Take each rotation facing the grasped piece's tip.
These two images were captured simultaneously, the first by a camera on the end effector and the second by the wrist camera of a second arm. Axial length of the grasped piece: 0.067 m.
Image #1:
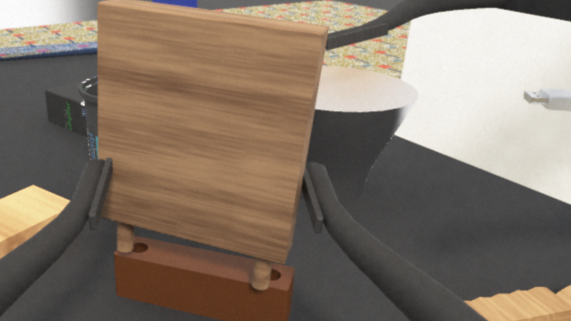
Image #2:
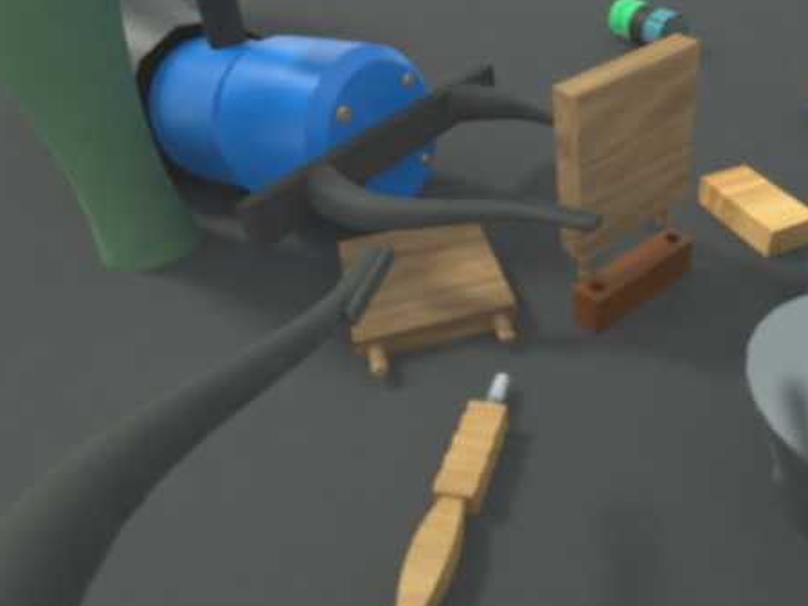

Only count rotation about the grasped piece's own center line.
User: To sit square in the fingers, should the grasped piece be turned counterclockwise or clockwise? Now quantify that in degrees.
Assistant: clockwise, 20°
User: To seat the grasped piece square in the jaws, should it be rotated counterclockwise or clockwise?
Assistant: clockwise
